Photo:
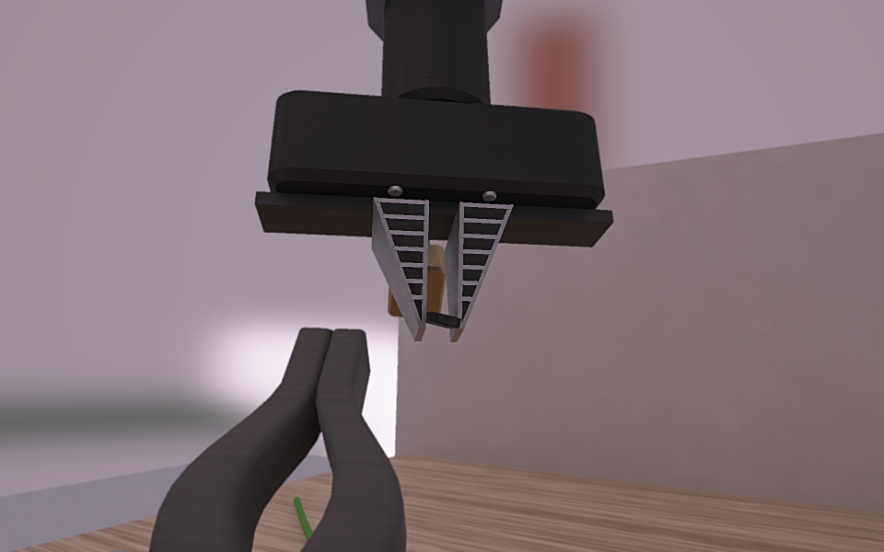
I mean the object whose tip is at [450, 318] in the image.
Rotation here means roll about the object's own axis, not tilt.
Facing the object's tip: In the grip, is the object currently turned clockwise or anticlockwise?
clockwise
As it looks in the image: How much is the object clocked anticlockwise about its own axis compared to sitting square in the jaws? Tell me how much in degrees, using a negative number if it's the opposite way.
-12
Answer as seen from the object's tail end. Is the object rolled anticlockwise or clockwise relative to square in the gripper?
anticlockwise
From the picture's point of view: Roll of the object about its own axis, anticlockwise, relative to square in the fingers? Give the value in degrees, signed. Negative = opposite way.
-12
